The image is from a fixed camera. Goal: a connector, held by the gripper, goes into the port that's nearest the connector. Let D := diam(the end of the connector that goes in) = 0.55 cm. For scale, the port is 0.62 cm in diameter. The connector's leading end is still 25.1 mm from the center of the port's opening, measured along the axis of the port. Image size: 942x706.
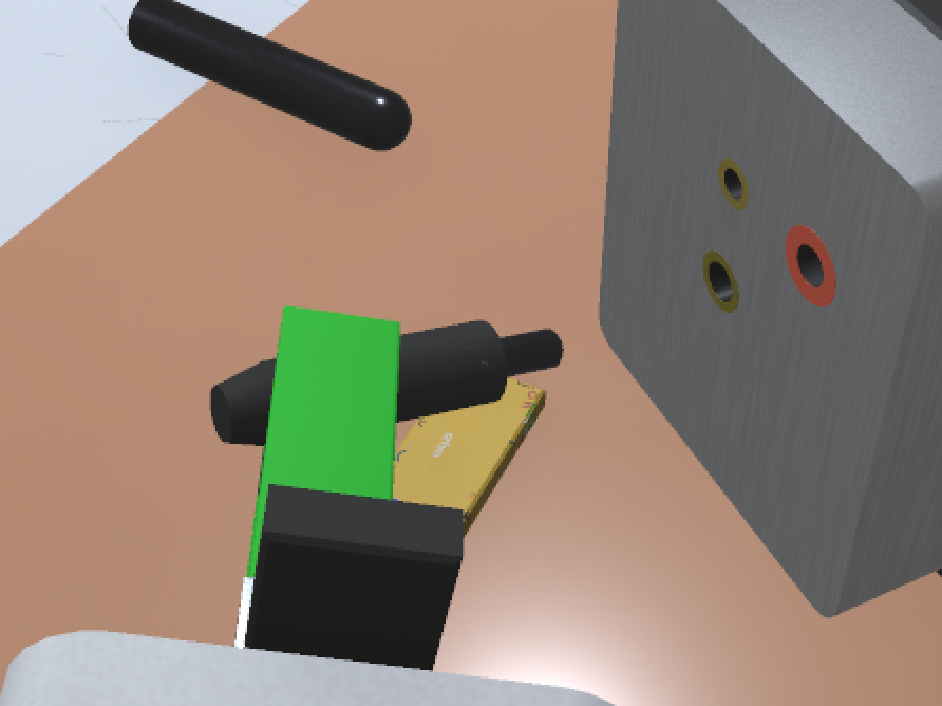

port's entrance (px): [720, 281]
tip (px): [556, 347]
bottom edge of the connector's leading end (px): [559, 360]
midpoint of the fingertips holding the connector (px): [332, 368]
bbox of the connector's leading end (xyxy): [548, 333, 563, 360]
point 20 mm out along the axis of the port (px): [595, 328]
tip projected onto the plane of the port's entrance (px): [711, 289]
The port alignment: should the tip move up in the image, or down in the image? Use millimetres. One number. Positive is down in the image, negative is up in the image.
-1
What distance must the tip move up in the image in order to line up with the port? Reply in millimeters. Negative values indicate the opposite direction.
+1
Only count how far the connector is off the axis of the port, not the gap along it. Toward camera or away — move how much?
3 mm toward the camera.
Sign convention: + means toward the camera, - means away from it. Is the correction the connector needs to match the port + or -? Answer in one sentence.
The correction is +.
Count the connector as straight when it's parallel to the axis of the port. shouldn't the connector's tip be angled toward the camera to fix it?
yes
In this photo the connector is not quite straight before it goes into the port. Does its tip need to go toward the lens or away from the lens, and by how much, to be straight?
Toward the lens, 10°
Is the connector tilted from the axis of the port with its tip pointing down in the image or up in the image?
down
